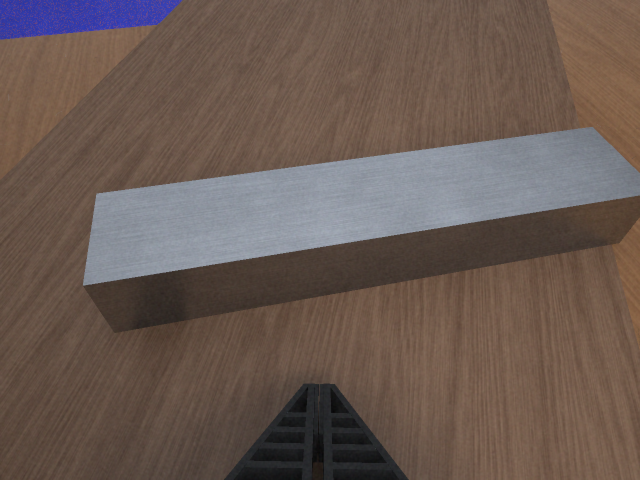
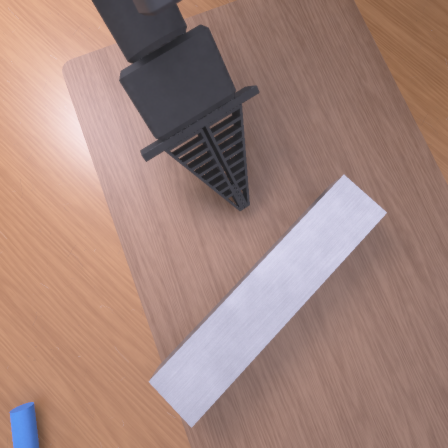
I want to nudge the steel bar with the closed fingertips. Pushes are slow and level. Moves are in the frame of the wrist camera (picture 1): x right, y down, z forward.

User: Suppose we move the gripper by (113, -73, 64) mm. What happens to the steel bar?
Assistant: It slides, and turns counterclockwise by about 10° (seen from above).

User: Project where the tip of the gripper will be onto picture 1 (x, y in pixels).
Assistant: (555, 197)
